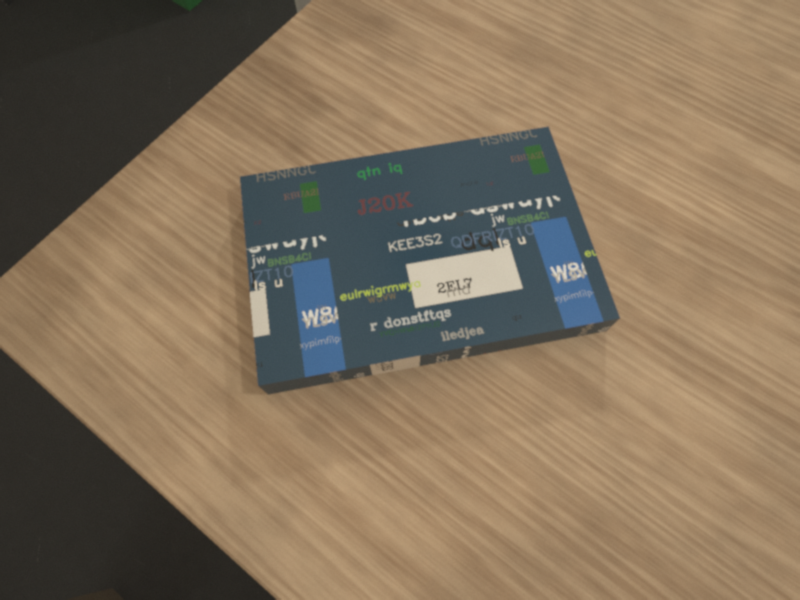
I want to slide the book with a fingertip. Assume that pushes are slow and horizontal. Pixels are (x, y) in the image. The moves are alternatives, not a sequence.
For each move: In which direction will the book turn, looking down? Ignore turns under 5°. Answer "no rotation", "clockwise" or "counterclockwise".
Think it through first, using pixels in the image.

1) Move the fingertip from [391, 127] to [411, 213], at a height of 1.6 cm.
Center of mass: [417, 251]
Looking along the push, its line passes 0.1 cm left of the center of mass.
That leaves almost no lever to turn it.
Answer: no rotation

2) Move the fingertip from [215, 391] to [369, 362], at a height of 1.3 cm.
Center of mass: [417, 251]
Looking along the push, its line passes 6.9 cm right of the center of mass.
Pushing on the right turns it counterclockwise.
Answer: counterclockwise

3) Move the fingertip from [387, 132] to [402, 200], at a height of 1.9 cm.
Center of mass: [417, 251]
Looking along the push, its line passes 0.3 cm right of the center of mass.
That leaves almost no lever to turn it.
Answer: no rotation

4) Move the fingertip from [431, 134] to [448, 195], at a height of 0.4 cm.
Center of mass: [417, 251]
Looking along the push, its line passes 3.1 cm left of the center of mass.
Pushing on the left turns it clockwise.
Answer: clockwise

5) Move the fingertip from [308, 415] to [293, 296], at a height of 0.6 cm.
Center of mass: [417, 251]
Looking along the push, its line passes 8.5 cm left of the center of mass.
Pushing on the left turns it clockwise.
Answer: clockwise

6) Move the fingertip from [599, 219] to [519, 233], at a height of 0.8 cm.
Center of mass: [417, 251]
Looking along the push, its line passes 0.3 cm right of the center of mass.
That leaves almost no lever to turn it.
Answer: no rotation

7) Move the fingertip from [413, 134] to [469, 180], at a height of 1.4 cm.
Center of mass: [417, 251]
Looking along the push, its line passes 6.4 cm left of the center of mass.
Pushing on the left turns it clockwise.
Answer: clockwise

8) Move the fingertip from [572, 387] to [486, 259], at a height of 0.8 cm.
Center of mass: [417, 251]
Looking along the push, its line passes 3.8 cm right of the center of mass.
Pushing on the right turns it counterclockwise.
Answer: counterclockwise
